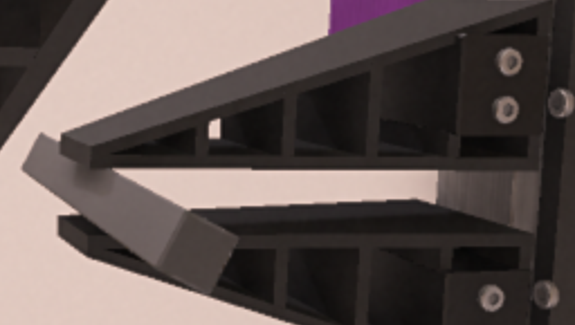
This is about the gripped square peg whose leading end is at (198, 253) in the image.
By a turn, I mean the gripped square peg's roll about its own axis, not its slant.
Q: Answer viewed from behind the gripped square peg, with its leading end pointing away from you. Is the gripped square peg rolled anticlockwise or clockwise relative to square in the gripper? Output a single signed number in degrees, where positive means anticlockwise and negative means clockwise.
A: 26.9
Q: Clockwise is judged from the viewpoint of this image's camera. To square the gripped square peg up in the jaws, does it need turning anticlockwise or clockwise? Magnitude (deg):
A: 26.9° anticlockwise
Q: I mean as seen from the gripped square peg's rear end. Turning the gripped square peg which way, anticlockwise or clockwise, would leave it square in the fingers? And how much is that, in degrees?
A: 26.9° clockwise
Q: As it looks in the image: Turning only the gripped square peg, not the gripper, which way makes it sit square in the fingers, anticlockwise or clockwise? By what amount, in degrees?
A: 26.9° anticlockwise
